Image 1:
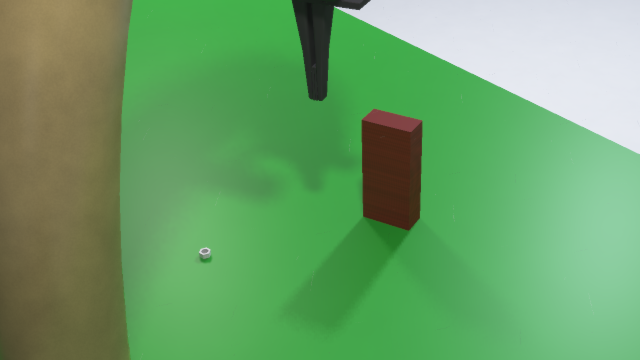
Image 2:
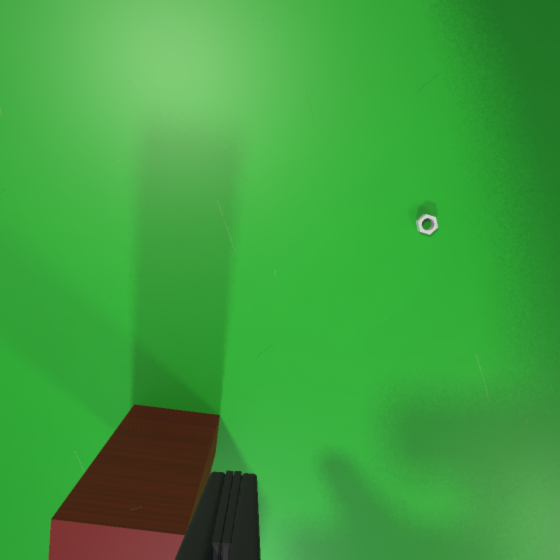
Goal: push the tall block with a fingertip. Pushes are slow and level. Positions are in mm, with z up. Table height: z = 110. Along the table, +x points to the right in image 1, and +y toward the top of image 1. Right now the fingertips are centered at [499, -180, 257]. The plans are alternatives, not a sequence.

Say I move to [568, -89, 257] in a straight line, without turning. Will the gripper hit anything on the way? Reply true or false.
false

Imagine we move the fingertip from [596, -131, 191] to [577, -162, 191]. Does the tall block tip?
Yes.

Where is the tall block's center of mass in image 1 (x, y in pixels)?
[391, 170]

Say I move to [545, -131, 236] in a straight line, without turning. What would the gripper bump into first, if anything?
Nothing
